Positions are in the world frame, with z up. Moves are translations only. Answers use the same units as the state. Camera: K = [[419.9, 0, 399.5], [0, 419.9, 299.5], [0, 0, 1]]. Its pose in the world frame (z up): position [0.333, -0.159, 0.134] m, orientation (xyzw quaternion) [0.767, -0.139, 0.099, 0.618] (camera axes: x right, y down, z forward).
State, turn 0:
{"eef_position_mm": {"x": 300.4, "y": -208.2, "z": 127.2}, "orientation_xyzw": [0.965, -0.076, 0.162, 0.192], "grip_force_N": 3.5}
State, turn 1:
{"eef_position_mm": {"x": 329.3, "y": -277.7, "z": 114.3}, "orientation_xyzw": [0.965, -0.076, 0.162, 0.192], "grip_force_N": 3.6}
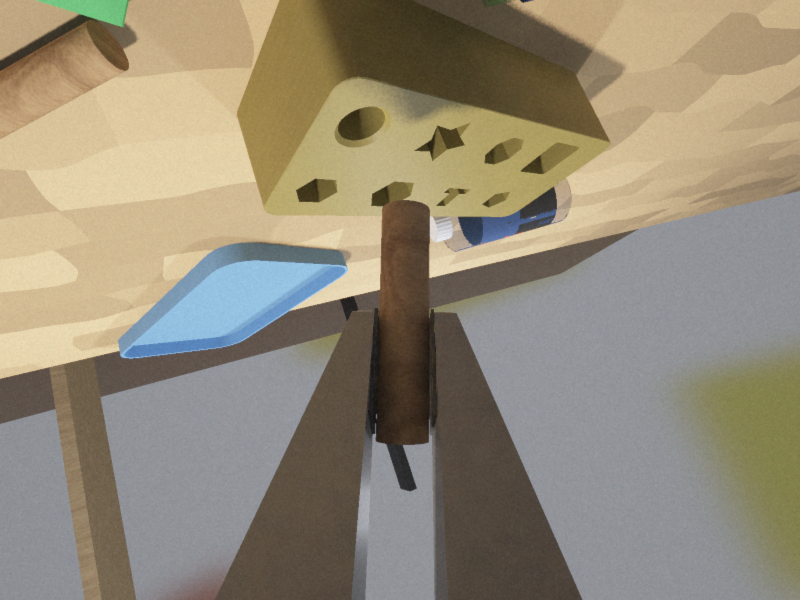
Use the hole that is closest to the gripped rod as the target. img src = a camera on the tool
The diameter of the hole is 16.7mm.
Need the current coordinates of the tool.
{"x": 329.3, "y": -277.7, "z": 114.3}

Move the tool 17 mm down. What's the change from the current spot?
{"x": 0.0, "y": 0.0, "z": -17.0}

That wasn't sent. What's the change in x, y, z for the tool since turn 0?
{"x": 28.9, "y": -69.5, "z": -12.9}

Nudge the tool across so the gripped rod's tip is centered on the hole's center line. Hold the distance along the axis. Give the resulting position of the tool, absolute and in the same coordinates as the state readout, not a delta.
{"x": 326.2, "y": -286.4, "z": 114.3}
